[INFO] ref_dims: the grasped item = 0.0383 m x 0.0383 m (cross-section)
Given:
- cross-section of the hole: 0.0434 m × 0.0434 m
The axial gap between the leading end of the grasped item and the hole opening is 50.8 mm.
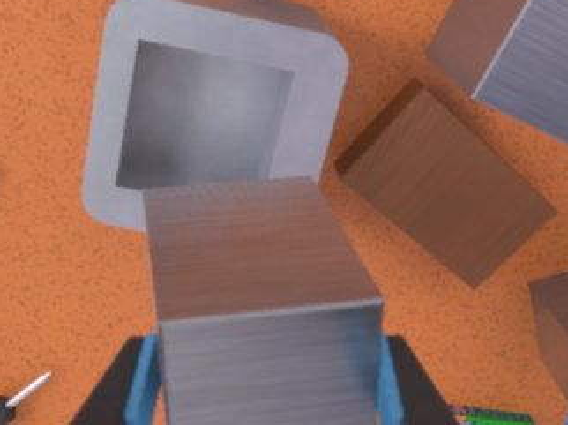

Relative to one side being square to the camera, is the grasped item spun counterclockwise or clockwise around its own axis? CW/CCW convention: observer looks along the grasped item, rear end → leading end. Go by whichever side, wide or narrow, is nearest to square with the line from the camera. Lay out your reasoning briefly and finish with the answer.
Across its leading end, its midline runs from [151, 263] to [306, 248]
Square to the camera, that would run from [155, 278] to [305, 233]
So it's rolled about 13° clockwise
Final answer: clockwise

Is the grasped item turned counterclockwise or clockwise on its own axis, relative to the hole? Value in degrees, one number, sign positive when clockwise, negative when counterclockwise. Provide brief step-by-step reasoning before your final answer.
Across its leading end, its midline runs from [151, 263] to [306, 248]
Matched to the hole, that would run from [152, 246] to [304, 264]
So it's rolled about 14° counterclockwise
Final answer: -14

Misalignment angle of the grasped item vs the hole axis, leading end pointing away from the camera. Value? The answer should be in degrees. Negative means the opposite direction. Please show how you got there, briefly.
Leading end at [230, 255]
50 mm back along its center line: [268, 382]
If it were straight, that would be at [236, 378]
The difference has a component of 6.0 px farther from the camera
At about 4.54 px/mm, that's 6.0 / 4.54 = 1.3 mm
Its rear end leans asin(1.3 / 50) = 1° that way, so its leading end points closer to the camera
Final answer: -1

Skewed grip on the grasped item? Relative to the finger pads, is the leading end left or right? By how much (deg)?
11 degrees left

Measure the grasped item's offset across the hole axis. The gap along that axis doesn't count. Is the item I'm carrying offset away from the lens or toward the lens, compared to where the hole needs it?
It's offset away from the lens.

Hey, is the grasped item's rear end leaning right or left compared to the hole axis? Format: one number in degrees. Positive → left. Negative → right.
-7

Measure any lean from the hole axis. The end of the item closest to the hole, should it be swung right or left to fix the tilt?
It should be swung right.

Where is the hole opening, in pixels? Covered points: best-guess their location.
[202, 130]

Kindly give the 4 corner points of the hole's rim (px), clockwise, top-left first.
[138, 38], [294, 72], [259, 212], [115, 186]

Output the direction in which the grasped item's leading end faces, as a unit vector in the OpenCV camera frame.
[-0.18, -0.46, 0.87]

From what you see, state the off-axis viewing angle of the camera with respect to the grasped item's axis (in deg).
29

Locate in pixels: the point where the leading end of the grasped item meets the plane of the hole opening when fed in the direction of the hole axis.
[226, 178]
